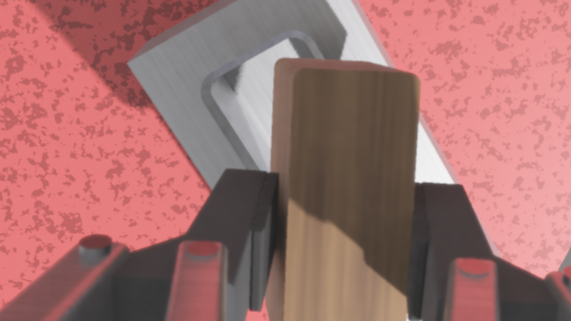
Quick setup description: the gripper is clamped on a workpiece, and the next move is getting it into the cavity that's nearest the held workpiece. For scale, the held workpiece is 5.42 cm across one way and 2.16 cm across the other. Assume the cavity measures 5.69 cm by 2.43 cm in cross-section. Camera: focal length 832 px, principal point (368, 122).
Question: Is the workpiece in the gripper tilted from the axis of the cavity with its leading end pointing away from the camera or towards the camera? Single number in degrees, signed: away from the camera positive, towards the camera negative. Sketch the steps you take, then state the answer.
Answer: Leading end at (320, 186)
30 mm back along its center line: (343, 219)
If it were straight, that would be at (318, 251)
The difference has a component of 30.4 px towards the camera
At about 5.08 px/mm, that's 30.4 / 5.08 = 6.0 mm
Its back end leans asin(6.0 / 30) = 12° that way, so its leading end points away from the camera
So: 12
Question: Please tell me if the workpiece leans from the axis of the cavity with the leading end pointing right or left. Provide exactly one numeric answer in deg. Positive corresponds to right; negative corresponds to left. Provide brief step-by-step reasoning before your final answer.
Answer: Leading end at (320, 186)
30 mm back along its center line: (343, 219)
If it were straight, that would be at (318, 251)
The difference has a component of 24.1 px right
At about 5.61 px/mm, that's 24.1 / 5.61 = 4.3 mm
Its back end leans asin(4.3 / 30) = 8° that way, so its leading end points left
So: -8
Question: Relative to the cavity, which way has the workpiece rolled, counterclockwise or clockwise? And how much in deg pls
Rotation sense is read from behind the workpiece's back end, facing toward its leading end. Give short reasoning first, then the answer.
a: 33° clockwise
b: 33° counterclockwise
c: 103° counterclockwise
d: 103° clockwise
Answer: Across its leading end, its midline runs from (269, 185) to (369, 187)
Matched to the cavity, that would run from (276, 213) to (363, 159)
So it's rolled about 33° clockwise
So: a
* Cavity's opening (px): (316, 165)
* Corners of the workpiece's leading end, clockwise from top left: (274, 56), (376, 61), (363, 308), (264, 310)
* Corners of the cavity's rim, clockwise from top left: (203, 87), (299, 33), (420, 239), (331, 284)
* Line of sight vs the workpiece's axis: 14°
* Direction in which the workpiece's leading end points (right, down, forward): [-0.19, -0.12, 0.97]
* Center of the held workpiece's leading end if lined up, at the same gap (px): (315, 189)
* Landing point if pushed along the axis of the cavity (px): (320, 163)
